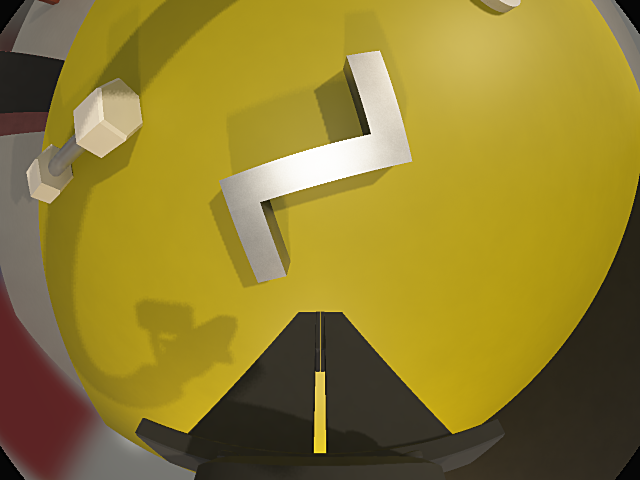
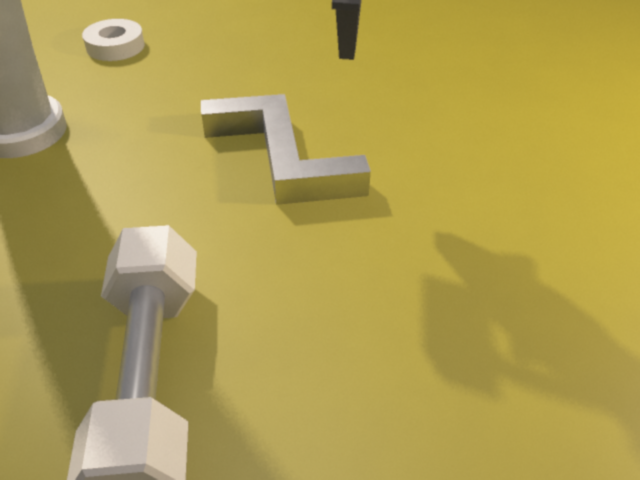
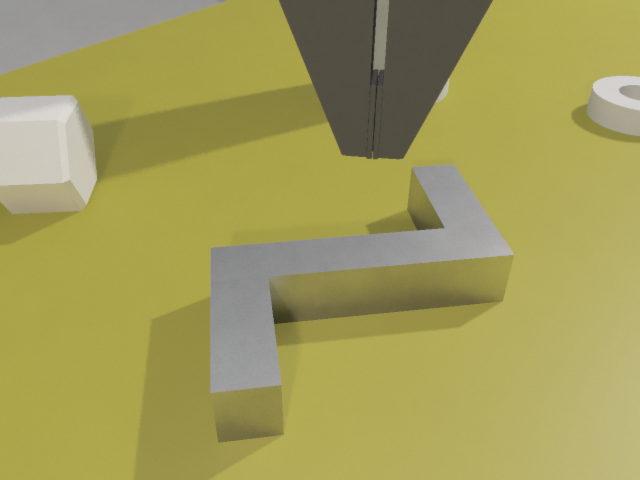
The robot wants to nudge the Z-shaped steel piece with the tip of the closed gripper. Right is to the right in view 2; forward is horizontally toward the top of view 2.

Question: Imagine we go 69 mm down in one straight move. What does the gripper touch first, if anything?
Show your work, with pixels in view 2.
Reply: Path of the gripper's tip: (347, 55) to (344, 123)
Height above the table: 111 mm to 42 mm
Nothing is in the way.
Answer: Nothing
